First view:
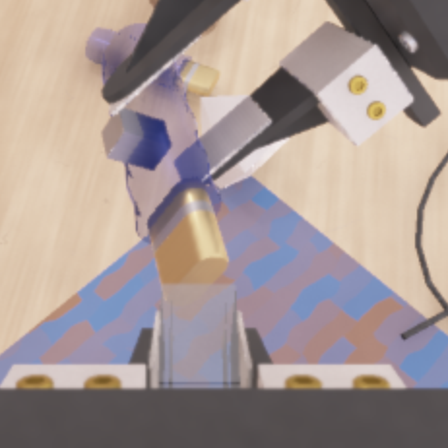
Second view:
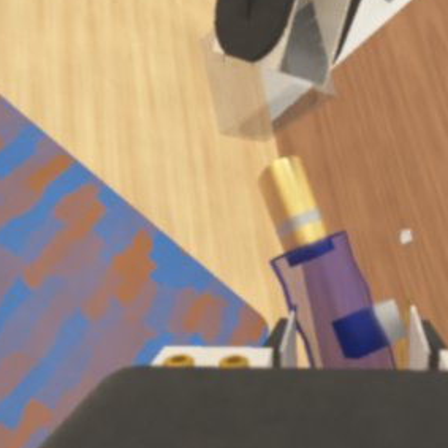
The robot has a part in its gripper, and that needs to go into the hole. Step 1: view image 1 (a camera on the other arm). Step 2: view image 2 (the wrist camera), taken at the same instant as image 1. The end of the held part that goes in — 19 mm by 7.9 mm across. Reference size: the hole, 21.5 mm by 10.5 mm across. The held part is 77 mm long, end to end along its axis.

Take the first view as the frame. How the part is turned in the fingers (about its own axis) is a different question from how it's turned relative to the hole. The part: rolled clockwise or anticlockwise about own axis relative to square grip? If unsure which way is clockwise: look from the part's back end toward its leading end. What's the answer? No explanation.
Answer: Clockwise
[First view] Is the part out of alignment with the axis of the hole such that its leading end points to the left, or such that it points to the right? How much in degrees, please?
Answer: 12.4 degrees right
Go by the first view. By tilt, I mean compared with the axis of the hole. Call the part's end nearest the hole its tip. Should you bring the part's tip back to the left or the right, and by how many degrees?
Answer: The left, 12.4°
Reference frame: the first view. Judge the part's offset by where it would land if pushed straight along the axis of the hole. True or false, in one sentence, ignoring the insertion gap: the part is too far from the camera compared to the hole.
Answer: True, it is too far from the camera.
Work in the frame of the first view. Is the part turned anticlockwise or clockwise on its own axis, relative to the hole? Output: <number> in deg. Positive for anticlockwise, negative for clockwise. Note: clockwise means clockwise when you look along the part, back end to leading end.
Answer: 32.7
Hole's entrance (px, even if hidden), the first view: (197, 318)
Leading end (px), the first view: (196, 282)
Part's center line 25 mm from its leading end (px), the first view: (172, 195)
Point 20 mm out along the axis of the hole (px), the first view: (197, 238)
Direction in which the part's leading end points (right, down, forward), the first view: [0.22, 0.78, -0.59]
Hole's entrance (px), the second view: (277, 115)
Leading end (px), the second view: (276, 169)
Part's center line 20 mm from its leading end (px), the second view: (309, 252)
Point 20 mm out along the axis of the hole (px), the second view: (296, 199)
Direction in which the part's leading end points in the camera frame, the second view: [-0.36, -0.93, 0.01]
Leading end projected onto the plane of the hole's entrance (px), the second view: (266, 123)
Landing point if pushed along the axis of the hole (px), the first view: (196, 328)
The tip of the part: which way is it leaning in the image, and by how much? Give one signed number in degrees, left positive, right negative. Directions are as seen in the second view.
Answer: 8.2°
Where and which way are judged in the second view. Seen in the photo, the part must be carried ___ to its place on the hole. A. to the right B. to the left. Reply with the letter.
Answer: A
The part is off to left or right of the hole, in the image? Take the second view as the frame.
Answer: Left
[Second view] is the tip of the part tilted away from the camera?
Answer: no
